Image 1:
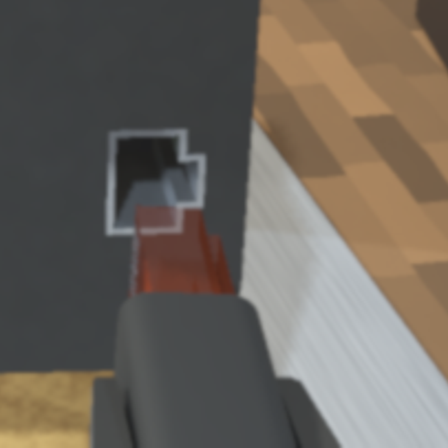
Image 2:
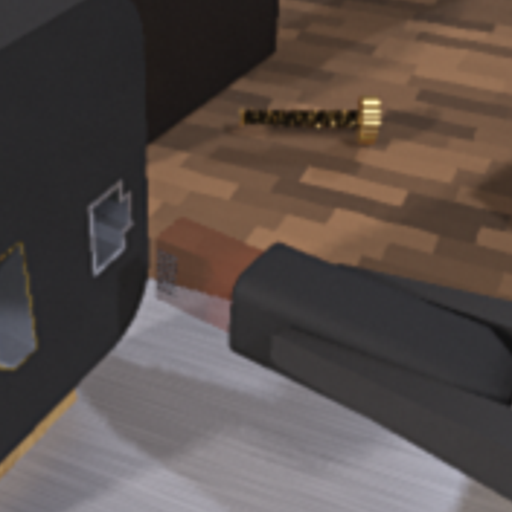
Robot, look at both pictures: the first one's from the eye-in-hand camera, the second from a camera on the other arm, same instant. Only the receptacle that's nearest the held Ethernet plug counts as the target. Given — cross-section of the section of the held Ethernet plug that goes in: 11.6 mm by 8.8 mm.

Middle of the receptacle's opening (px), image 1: (146, 182)
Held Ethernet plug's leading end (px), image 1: (163, 251)
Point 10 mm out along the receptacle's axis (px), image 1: (162, 238)
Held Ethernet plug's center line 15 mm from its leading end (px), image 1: (184, 351)
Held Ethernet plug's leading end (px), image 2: (167, 257)
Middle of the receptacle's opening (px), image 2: (107, 228)
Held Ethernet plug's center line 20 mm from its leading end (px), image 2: (283, 309)
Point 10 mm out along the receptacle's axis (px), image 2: (161, 249)
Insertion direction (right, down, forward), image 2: [-0.83, -0.34, 0.45]
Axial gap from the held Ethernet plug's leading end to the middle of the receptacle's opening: 11.0 mm
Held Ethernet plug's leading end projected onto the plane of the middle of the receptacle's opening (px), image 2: (107, 233)
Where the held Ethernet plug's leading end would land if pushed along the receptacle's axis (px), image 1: (145, 190)
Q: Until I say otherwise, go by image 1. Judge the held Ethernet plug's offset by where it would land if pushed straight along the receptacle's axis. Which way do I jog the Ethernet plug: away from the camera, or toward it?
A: toward
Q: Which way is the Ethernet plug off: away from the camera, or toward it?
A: away
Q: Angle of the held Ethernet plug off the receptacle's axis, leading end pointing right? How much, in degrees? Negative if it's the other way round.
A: 3
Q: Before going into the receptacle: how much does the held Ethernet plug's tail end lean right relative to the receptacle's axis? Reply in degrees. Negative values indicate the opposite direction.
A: -3
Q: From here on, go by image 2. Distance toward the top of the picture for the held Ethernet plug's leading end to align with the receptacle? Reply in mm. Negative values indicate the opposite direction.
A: 0.7
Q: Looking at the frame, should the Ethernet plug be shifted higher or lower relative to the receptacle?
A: Higher
